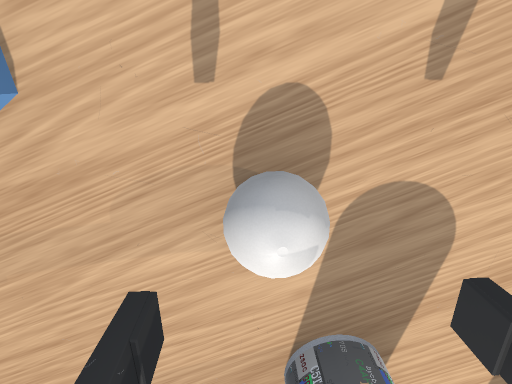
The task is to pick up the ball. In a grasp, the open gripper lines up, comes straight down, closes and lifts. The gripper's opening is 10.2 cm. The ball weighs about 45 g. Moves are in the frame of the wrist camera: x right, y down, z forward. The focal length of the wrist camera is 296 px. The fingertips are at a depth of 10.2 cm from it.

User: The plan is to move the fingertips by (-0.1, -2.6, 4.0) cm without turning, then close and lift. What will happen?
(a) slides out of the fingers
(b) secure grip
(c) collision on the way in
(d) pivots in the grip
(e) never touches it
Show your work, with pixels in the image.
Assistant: Open fingertips: (185, 225) and (397, 219)
Their height above the table: 3.2 cm
Way in: clear.
The fingers overlap it by 2.1 cm from their tips.
Width at the pads: 5.0 cm
Once gripped, the pads press on it about 10° from head-on.
Weight: about 45 g
Center of mass: (275, 223), 0.3 cm horizontally from the middle of where it's gripped
The pads can hold that.
Answer: b

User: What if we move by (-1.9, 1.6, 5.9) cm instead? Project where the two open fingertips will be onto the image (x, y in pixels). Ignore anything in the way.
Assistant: (161, 299) and (348, 292)

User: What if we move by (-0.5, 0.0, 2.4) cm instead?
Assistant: (168, 291) and (406, 281)
